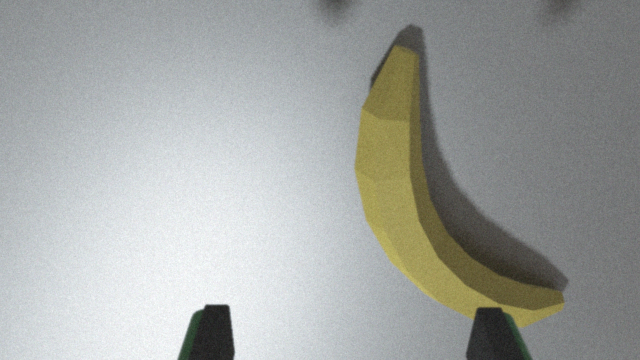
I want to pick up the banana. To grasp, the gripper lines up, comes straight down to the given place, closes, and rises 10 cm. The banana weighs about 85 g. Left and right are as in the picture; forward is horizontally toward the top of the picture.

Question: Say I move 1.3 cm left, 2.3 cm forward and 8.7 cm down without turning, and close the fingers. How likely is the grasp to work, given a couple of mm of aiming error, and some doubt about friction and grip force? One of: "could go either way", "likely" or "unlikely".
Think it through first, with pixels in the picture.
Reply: Open fingertips: (232, 140) and (396, 142)
Their height above the table: 0.6 cm
Way in: a finger hits the banana at (411, 185).
Answer: unlikely

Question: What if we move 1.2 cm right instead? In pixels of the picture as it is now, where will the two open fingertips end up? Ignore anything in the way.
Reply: (272, 329) and (509, 332)

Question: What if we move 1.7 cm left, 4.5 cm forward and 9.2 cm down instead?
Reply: (221, 91) and (389, 92)

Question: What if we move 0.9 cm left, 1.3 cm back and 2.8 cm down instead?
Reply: (225, 295) and (419, 298)

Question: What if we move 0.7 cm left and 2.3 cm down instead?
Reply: (225, 277) and (432, 280)
